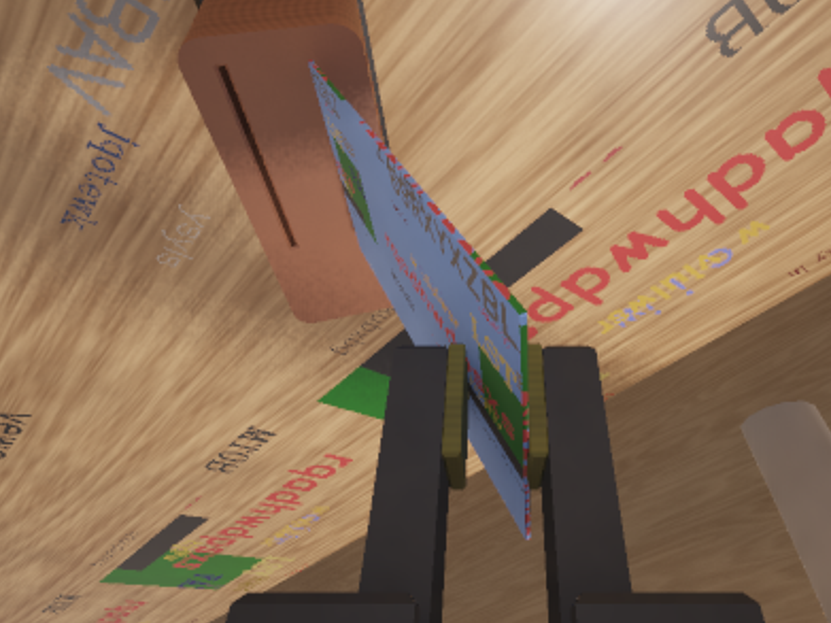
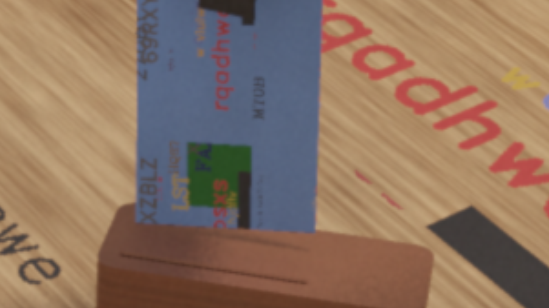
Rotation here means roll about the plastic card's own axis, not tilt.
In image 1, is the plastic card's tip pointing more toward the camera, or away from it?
away
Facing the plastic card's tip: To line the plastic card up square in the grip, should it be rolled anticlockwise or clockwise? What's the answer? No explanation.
anticlockwise
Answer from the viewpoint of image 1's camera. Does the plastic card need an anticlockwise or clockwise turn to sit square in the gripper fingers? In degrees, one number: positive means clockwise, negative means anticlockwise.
3
